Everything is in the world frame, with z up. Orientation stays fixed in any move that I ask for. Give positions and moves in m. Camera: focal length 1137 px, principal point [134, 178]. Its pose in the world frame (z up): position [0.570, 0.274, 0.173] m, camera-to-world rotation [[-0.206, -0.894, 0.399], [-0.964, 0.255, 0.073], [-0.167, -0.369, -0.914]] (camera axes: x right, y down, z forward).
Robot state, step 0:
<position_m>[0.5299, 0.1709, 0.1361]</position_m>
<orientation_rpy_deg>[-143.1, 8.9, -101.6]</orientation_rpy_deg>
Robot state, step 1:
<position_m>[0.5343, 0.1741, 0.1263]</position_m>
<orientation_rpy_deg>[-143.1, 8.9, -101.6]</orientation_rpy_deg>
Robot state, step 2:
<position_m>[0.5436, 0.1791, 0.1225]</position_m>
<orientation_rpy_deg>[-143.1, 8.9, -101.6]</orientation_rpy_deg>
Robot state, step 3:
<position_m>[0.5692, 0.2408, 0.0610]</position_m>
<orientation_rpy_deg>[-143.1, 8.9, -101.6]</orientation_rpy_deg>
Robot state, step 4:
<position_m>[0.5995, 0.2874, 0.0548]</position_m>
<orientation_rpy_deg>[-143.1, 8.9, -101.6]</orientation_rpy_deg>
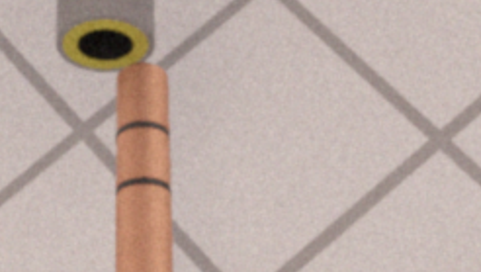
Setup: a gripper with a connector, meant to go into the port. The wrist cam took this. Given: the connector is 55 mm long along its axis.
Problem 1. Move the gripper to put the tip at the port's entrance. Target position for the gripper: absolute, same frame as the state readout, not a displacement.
[0.6035, 0.2909, 0.0566]
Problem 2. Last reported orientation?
[-143.1, 8.9, -101.6]
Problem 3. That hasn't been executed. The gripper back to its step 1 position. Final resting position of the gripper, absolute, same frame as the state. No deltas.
[0.5343, 0.1741, 0.1263]
